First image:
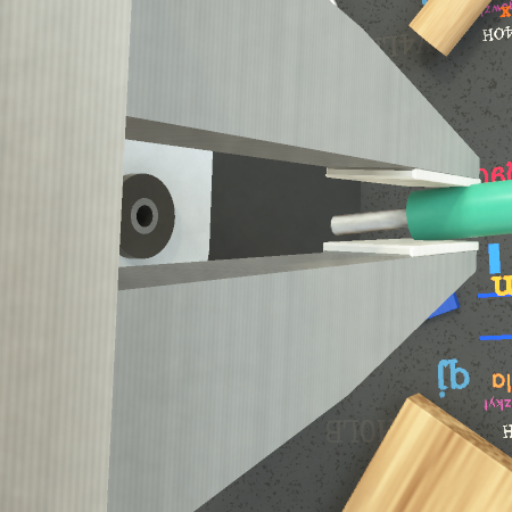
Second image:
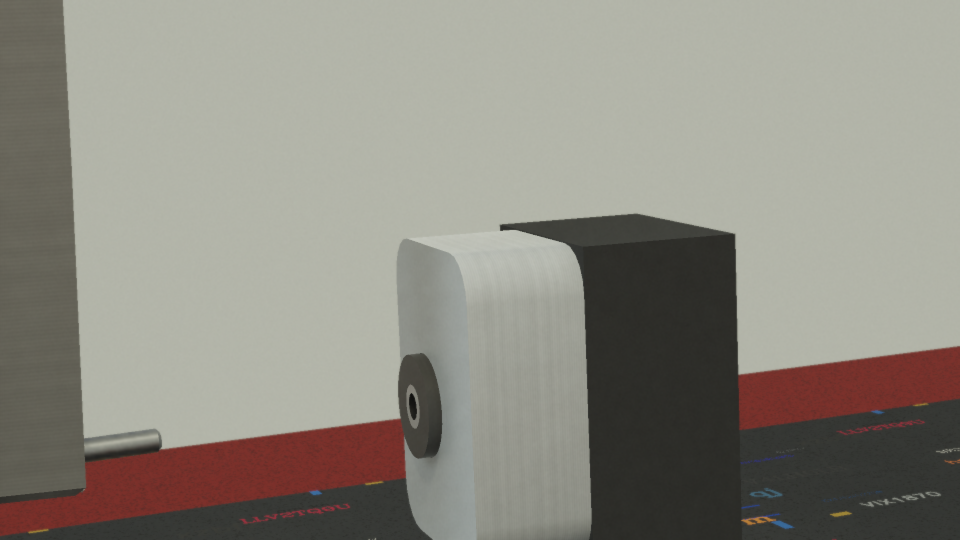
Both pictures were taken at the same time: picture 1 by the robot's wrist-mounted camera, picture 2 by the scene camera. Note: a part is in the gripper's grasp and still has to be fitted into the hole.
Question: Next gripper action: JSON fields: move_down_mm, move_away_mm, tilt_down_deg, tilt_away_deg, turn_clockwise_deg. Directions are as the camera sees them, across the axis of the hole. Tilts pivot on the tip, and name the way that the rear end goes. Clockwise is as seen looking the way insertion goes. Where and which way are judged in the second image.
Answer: {"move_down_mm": -0.8, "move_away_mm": -2.7, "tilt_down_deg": -2, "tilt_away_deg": 5, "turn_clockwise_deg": 0}
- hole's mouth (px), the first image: (144, 216)
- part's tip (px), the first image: (333, 225)
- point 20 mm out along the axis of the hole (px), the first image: (226, 214)
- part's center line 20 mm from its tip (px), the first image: (426, 215)
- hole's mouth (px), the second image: (413, 406)
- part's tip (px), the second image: (159, 439)
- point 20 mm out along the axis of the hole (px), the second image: (300, 419)
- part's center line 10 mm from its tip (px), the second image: (100, 448)
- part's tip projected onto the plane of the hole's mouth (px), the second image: (409, 411)
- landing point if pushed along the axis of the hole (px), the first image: (148, 227)
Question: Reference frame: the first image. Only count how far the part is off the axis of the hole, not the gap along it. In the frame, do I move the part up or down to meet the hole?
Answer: up
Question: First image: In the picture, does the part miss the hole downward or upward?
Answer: It misses downward in the picture.
